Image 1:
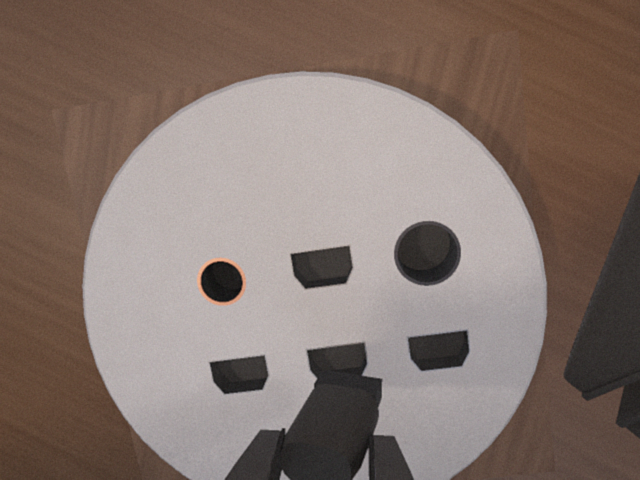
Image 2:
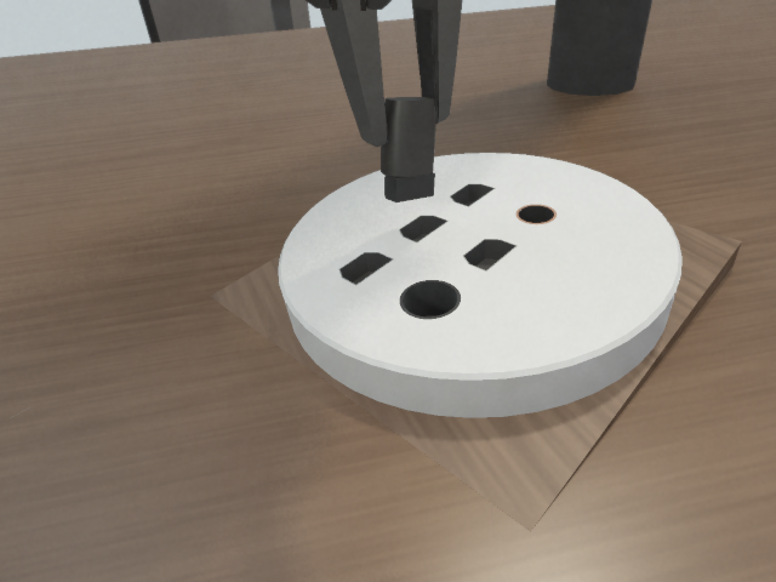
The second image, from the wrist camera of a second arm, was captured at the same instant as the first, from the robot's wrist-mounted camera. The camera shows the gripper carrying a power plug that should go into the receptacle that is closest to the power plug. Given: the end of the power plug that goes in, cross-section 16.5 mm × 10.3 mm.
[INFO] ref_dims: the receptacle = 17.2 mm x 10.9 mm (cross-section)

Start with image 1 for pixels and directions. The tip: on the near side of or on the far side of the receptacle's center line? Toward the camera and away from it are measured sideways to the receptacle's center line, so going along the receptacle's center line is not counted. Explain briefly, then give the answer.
Image 1: tip at (352, 390), receptacle at (338, 363)
Image 2: tip at (406, 196), receptacle at (421, 227)
Let g be the gap along the axis, d the offset away from image 1's camera, and s the offset to the right in image 1
s ≈ 4.4 mm
In image 1 it looks 6.6 mm out along the axis: 0.41 g + 0.91 d - 0.03 s = 6.6
In image 2 it looks 11.2 mm out along the axis: 0.85 g + 0.43 d - 0.29 s = 11.2
Solving: g = 14.2 mm, d = 1.0 mm
Answer: Far side
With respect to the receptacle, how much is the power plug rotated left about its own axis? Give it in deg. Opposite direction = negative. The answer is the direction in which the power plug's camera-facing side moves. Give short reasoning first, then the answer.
Across its tip, its midline runs from (323, 385) to (382, 395)
Matched to the receptacle, that would run from (323, 389) to (381, 390)
So it's rolled about 10° right
Answer: -10
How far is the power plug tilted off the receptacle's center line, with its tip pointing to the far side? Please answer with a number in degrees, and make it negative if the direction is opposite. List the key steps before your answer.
Tip at (352, 390)
30 mm back along its center line: (318, 460)
If it were straight, that would be at (350, 452)
The difference has a component of 13.1 px to the far side
At about 4.06 px/mm, that's 13.1 / 4.06 = 3.2 mm
Its back end leans asin(3.2 / 30) = 6° that way, so its tip points to the near side
Answer: -6
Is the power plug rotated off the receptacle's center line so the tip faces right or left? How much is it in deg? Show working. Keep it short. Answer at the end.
Tip at (352, 390)
30 mm back along its center line: (318, 460)
If it were straight, that would be at (350, 452)
The difference has a component of 31.5 px left
At about 4.52 px/mm, that's 31.5 / 4.52 = 7.0 mm
Its back end leans asin(7.0 / 30) = 13° that way, so its tip points right
Answer: Right, 13°
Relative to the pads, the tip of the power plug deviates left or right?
Right
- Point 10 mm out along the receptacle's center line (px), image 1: (336, 378)
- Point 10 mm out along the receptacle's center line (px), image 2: (419, 203)
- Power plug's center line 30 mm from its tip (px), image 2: (409, 105)
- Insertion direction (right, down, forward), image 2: [0.12, 0.78, 0.62]
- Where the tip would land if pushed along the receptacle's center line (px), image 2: (409, 230)
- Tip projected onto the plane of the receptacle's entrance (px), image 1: (352, 368)
